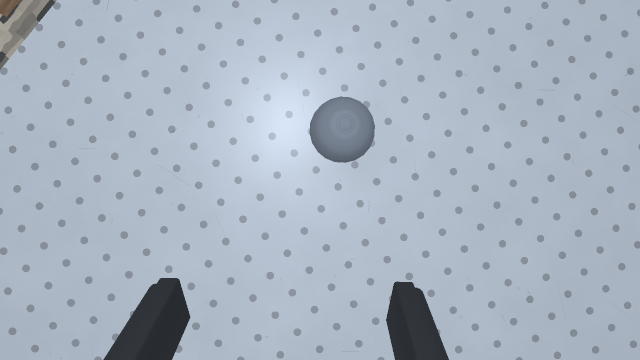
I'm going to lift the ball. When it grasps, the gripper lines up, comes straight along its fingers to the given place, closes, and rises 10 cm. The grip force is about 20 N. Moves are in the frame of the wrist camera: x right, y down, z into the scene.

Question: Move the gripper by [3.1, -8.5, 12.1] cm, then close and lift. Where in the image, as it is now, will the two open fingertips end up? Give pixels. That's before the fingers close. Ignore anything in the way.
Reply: [292, 134] and [391, 136]

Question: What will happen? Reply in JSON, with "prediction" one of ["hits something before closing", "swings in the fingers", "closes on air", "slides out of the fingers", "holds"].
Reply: {"prediction": "holds"}
